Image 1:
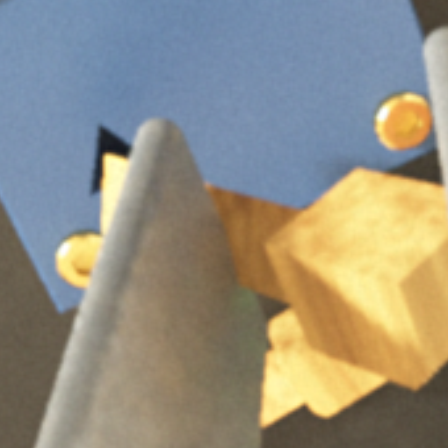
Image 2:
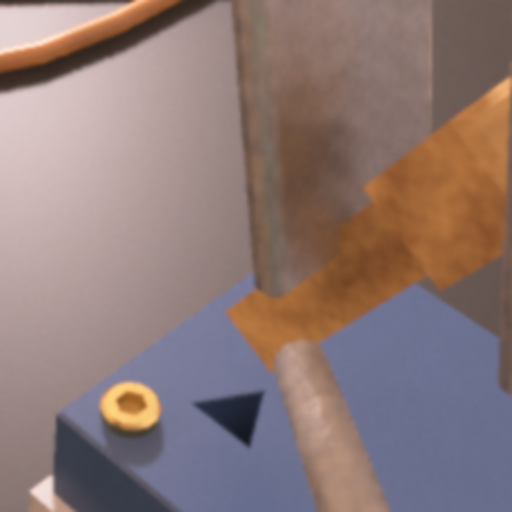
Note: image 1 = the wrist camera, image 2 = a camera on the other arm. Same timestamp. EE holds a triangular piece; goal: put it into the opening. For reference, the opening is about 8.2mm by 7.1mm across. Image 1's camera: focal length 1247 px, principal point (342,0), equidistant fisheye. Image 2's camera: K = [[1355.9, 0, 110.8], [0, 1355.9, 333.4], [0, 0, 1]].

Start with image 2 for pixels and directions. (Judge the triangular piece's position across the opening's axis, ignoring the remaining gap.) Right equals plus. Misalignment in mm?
1 mm
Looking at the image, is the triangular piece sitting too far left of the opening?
No
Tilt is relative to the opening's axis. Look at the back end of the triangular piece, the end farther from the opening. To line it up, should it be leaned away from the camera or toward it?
Away
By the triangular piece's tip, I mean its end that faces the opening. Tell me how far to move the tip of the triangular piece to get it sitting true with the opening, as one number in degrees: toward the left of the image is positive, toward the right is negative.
-23.4°
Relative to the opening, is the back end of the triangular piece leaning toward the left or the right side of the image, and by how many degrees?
Toward the right side, 23.4 degrees
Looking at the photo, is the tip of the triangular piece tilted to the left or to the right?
To the left.
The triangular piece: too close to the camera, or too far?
Too far
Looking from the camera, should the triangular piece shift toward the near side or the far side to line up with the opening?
Near side
